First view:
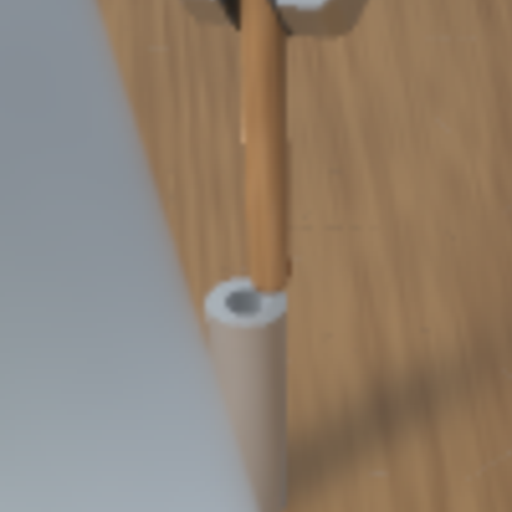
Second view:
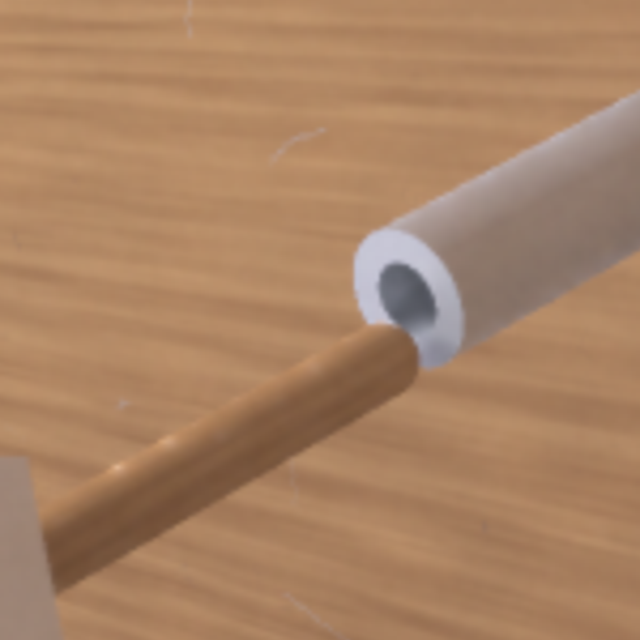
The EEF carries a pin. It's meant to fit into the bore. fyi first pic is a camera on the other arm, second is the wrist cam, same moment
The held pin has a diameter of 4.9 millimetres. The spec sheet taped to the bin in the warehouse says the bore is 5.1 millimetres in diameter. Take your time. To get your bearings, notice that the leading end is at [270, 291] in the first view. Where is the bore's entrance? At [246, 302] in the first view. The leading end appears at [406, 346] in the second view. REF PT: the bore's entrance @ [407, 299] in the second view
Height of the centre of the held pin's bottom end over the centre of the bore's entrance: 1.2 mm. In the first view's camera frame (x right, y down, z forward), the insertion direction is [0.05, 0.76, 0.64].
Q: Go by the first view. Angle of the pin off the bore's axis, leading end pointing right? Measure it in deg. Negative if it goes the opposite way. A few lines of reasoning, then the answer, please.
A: Leading end at [270, 291]
30 mm back along its center line: [264, 62]
If it were straight, that would be at [271, 68]
The difference has a component of 7.0 px left
At about 9.15 px/mm, that's 7.0 / 9.15 = 0.8 mm
Its back end leans asin(0.8 / 30) = 2° that way, so its leading end points right
Answer: 2
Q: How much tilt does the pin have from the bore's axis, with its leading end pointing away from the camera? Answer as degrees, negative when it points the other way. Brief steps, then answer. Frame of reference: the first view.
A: Leading end at [270, 291]
30 mm back along its center line: [264, 62]
If it were straight, that would be at [271, 68]
The difference has a component of 6.4 px away from the camera
At about 4.79 px/mm, that's 6.4 / 4.79 = 1.3 mm
Its back end leans asin(1.3 / 30) = 2° that way, so its leading end points toward the camera
Answer: -2
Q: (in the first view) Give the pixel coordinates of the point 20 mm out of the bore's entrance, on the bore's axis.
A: [246, 157]
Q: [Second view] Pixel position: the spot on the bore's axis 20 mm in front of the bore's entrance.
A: [175, 428]
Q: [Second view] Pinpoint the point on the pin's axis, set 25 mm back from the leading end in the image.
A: [122, 509]
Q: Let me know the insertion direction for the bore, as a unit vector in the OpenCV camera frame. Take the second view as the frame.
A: [0.77, -0.45, 0.45]
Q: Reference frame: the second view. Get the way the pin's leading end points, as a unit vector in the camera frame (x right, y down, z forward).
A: [0.75, -0.43, 0.49]
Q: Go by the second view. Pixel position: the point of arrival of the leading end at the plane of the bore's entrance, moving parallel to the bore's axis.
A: [419, 339]
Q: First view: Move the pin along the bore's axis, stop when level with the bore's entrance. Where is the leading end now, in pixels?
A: [270, 299]
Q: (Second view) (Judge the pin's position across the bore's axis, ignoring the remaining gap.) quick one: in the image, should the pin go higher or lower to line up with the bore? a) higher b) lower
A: a
